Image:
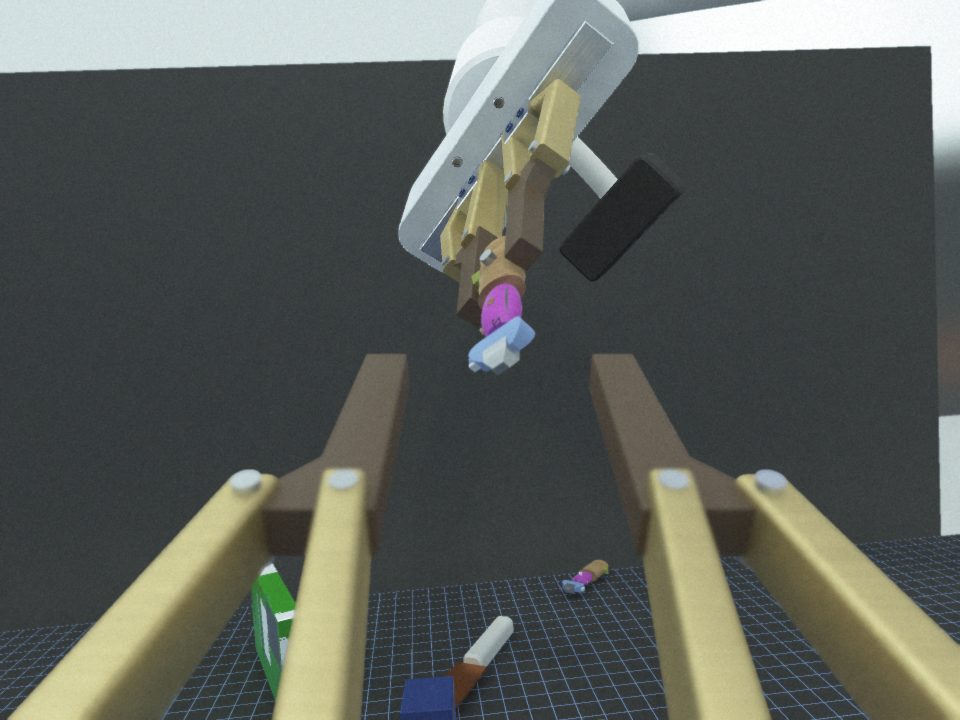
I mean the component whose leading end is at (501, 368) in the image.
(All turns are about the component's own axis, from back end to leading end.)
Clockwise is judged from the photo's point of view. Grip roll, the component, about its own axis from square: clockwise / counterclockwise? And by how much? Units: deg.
14° clockwise

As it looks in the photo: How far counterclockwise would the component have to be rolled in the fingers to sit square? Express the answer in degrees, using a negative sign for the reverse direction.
+14

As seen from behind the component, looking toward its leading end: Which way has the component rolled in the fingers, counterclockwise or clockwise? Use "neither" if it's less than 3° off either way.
Counterclockwise
